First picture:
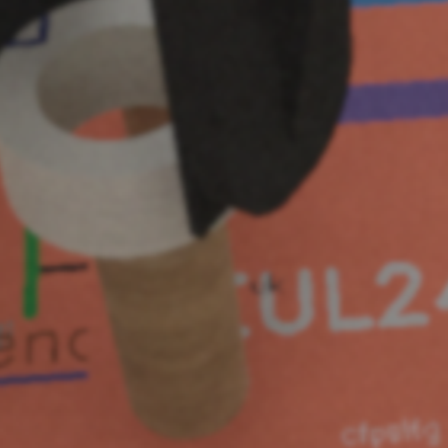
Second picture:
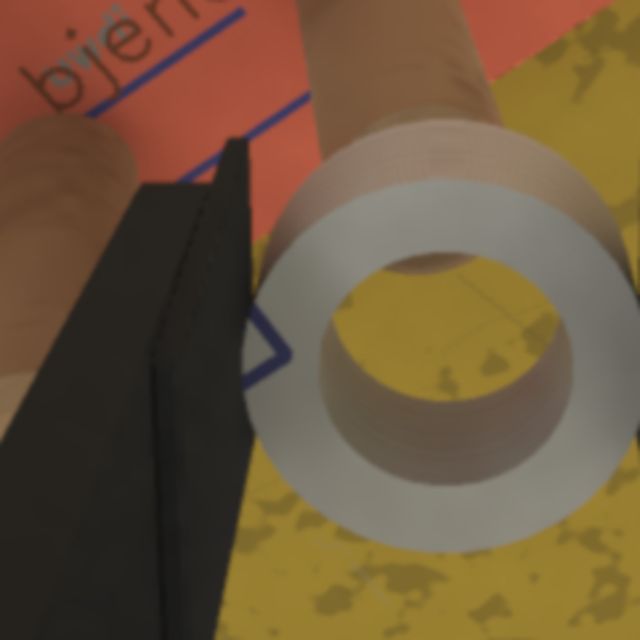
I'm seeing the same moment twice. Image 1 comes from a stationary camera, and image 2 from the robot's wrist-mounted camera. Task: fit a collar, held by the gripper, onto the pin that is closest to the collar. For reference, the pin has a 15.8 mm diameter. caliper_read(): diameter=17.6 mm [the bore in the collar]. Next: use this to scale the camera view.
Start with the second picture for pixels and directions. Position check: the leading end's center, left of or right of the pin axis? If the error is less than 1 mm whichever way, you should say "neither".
neither
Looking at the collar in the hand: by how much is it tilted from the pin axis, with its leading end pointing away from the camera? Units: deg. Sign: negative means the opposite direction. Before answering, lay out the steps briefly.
If it were straight, the collar would be seen about 35° from end-on
It's seen about 25° from end-on
Its rear end leans 35 - 25 = 10° toward the camera, so its leading end points away from the camera
Answer: 10
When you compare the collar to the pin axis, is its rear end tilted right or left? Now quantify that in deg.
Left, 6 degrees
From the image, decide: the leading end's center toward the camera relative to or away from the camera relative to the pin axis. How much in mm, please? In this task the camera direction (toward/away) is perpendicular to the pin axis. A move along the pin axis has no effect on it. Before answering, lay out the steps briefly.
The second picture: leading end at (446, 294), pin at (428, 205)
The first picture: leading end at (134, 162), pin at (152, 199)
Let g be the gap along the axis, d the offset away from the second picture's camera, and s the offset to the right in the second picture
s ≈ -0.4 mm
In the second picture it looks 6.8 mm out along the axis: 0.53 g + 0.85 d = 6.8
In the first picture it looks 4.3 mm out along the axis: 0.52 g - 0.73 d - 0.43 s = 4.3
Solving: g = 10.2 mm, d = 1.6 mm
Answer: Away, 1.6 mm
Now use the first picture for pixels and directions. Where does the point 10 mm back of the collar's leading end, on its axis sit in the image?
(122, 96)
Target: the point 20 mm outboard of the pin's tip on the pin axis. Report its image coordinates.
(133, 101)
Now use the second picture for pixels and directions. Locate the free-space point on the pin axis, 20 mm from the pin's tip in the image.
(467, 354)
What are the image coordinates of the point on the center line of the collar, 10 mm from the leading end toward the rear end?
(446, 355)
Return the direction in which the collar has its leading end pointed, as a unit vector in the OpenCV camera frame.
[0.00, -0.23, 0.97]
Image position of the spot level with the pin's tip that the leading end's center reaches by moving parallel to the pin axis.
(427, 223)
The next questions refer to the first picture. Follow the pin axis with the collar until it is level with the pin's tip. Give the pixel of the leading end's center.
(144, 210)
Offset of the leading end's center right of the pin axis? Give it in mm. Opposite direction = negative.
-1.2
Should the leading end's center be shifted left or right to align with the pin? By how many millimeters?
Right, 1.2 mm
